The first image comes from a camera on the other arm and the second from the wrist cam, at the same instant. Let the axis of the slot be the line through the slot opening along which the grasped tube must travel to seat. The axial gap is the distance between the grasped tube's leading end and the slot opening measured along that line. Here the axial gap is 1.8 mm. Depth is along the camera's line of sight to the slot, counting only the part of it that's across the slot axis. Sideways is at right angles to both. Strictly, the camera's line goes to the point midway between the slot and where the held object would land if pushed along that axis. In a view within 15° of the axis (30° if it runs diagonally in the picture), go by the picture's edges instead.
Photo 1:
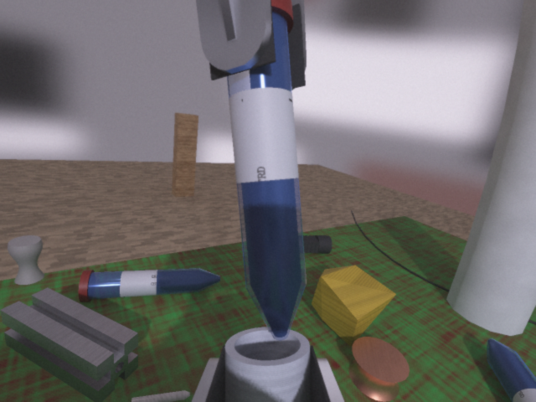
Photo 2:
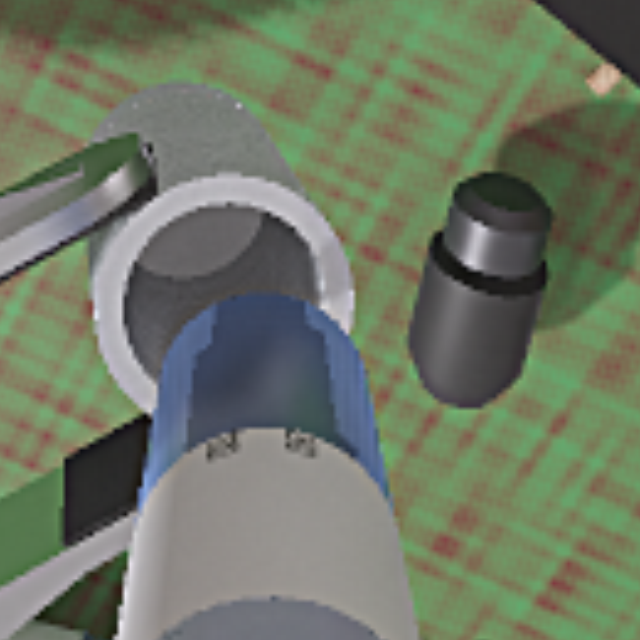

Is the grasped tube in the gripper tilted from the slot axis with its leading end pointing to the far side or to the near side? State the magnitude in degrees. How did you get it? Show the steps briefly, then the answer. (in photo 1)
If it were straight, the grasped tube would be seen about 67° from end-on
It's seen about 61° from end-on
Its back end leans 67 - 61 = 6° to the near side, so its leading end points to the far side
=> Far side, 6°

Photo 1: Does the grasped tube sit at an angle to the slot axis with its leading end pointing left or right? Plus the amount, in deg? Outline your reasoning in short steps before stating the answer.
Leading end at (280,336)
50 mm back along its center line: (269,206)
If it were straight, that would be at (278,205)
The difference has a component of 8.7 px left
At about 2.62 px/mm, that's 8.7 / 2.62 = 3.3 mm
Its back end leans asin(3.3 / 50) = 4° that way, so its leading end points right
=> Right, 4°

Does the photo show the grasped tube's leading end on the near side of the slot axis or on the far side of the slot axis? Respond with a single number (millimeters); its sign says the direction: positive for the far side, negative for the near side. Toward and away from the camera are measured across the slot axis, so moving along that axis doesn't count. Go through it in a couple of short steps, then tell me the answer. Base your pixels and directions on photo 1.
Photo 1: leading end at (280,336), slot at (267,343)
Photo 2: leading end at (262,337), slot at (225,305)
Let g be the gap along the axis, d the offset away from photo 1's camera, and s the offset to the right in photo 1
s ≈ 5.0 mm
In photo 1 it looks 2.5 mm out along the axis: 0.91 g + 0.41 d - 0.01 s = 2.5
In photo 2 it looks 2.8 mm across the axis (right is positive): 0.99 d + 0.13 s = 2.8
Solving: g = 1.8 mm, d = 2.2 mm
=> 2.2

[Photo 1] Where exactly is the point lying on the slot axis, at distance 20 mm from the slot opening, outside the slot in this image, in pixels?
(266,289)

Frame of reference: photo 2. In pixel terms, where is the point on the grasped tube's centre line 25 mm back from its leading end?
(263,413)

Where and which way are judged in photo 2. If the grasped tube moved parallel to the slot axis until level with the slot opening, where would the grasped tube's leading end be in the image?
(260,332)

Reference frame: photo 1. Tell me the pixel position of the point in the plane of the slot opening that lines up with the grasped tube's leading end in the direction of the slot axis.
(280,340)
